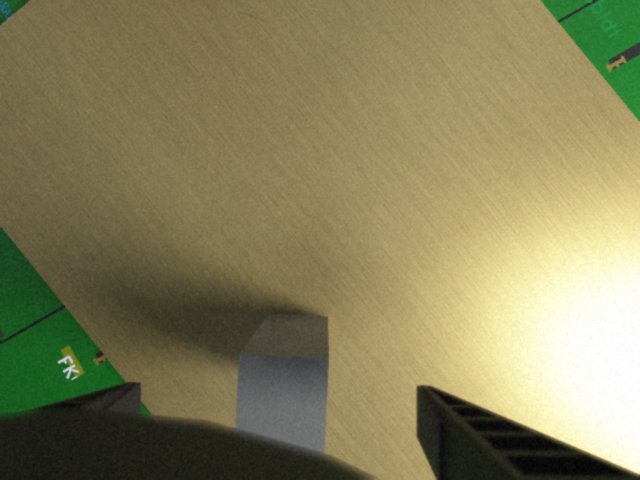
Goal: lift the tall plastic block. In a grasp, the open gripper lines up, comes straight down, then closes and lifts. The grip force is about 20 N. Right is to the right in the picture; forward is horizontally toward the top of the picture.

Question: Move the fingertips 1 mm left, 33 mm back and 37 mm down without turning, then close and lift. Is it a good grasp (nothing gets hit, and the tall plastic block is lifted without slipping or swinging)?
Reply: No

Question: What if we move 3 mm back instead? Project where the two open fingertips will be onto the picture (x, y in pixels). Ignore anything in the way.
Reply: (141, 416) and (416, 420)

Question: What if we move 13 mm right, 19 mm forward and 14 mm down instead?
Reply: (198, 334) and (445, 336)

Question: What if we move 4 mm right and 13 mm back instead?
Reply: (153, 450) and (428, 454)

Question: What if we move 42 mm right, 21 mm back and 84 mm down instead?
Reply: (299, 380) and (462, 381)

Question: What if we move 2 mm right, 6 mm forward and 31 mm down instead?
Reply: (185, 356) and (403, 358)

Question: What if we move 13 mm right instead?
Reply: (182, 407) and (458, 410)

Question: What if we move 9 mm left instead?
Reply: (110, 407) and (385, 410)
